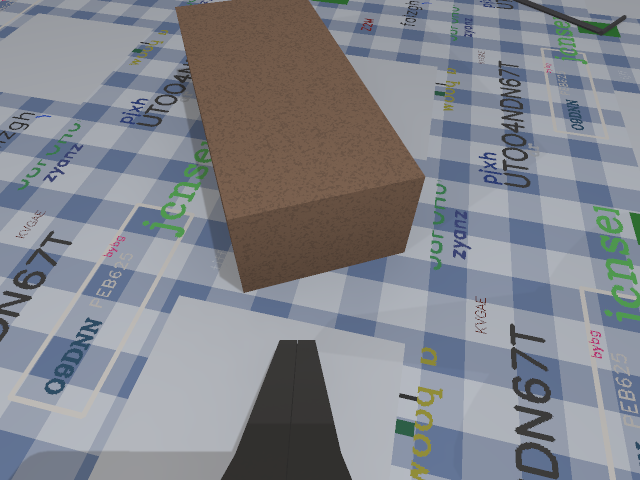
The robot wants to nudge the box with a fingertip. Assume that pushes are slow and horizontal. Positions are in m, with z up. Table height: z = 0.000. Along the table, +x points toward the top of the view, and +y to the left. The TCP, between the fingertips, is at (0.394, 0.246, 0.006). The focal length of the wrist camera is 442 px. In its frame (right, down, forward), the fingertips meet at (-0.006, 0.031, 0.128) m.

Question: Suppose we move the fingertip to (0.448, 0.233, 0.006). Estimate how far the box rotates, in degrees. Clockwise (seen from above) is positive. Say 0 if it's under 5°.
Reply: -9

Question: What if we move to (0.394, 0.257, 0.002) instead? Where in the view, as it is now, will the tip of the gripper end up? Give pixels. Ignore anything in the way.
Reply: (261, 354)
